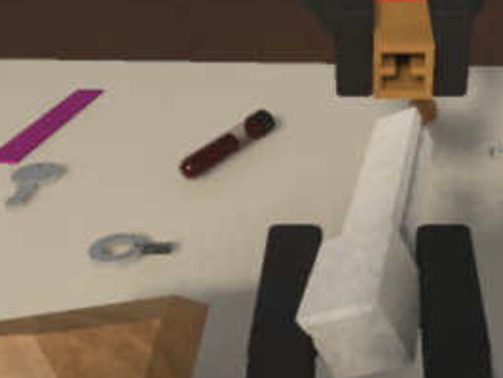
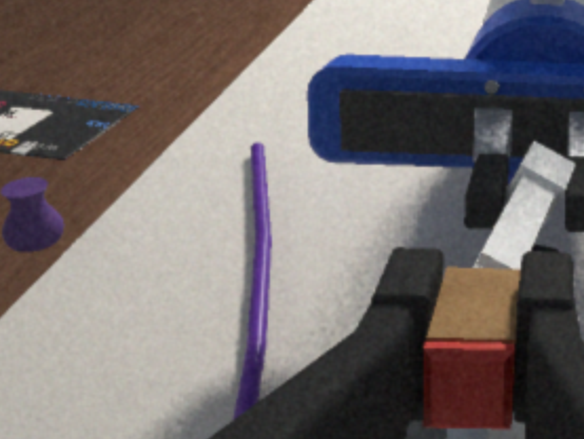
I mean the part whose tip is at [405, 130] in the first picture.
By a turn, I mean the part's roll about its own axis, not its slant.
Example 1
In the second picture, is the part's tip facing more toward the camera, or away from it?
toward

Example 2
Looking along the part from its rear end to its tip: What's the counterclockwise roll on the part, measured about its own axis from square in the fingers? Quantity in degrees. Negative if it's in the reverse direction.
26

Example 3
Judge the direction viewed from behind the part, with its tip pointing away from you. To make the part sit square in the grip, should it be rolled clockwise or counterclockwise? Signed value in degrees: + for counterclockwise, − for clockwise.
-26

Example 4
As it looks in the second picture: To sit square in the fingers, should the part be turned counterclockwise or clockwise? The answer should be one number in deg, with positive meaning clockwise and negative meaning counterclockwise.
-26
